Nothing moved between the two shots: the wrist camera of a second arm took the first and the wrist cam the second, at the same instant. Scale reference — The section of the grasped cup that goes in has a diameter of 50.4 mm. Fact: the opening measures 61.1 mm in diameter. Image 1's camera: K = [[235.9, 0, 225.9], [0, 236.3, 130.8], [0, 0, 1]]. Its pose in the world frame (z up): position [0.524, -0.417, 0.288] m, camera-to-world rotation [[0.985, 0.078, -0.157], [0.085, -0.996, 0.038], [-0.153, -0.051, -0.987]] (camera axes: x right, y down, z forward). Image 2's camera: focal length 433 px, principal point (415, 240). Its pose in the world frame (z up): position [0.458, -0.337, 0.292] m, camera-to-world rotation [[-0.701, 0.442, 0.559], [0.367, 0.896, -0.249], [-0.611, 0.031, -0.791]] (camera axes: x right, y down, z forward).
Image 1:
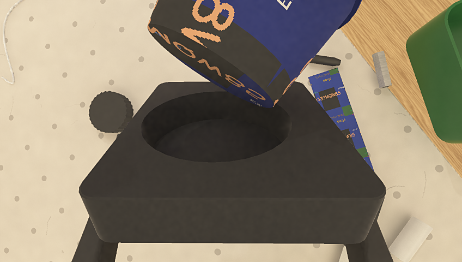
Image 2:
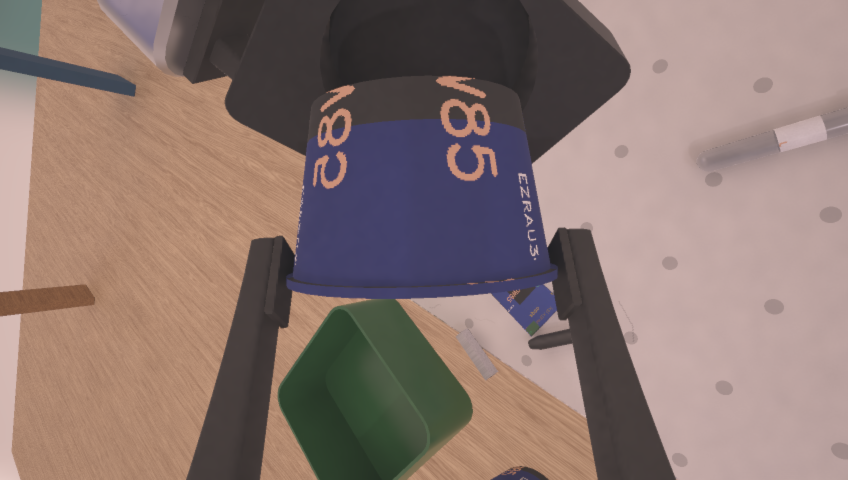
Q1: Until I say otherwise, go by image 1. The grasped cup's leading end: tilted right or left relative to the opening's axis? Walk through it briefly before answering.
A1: Leading end at (212, 71)
20 mm back along its center line: (240, 23)
If it were straight, that would be at (209, 8)
The difference has a component of 32.2 px right
At about 2.96 px/mm, that's 32.2 / 2.96 = 10.9 mm
Its tail end leans asin(10.9 / 20) = 33° that way, so its leading end points left
Final answer: Left
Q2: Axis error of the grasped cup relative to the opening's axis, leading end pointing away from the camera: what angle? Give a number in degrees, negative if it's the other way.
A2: -28
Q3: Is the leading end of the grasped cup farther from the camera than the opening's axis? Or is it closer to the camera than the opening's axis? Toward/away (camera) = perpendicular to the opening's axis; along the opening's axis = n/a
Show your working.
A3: Image 1: leading end at (212, 71), opening at (216, 117)
Image 2: leading end at (415, 110), opening at (428, 78)
Let g be the gap along the axis, d the offset away from image 1's camera, and s the offset to the right in image 1
s ≈ -1.2 mm
In image 1 it looks 16.5 mm out along the axis: 0.89 g + 0.45 d = 16.5
In image 2 it looks -3.1 mm across the axis (right is positive): 0.85 d - 0.53 s = -3.1
Solving: g = 20.8 mm, d = -4.4 mm
Final answer: Closer
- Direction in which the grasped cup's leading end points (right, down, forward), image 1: [-0.51, 0.86, 0.01]
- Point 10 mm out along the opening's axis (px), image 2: (428, 98)
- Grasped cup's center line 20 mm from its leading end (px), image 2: (418, 191)
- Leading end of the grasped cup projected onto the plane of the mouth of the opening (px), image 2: (417, 67)
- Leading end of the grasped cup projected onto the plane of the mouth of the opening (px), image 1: (214, 122)
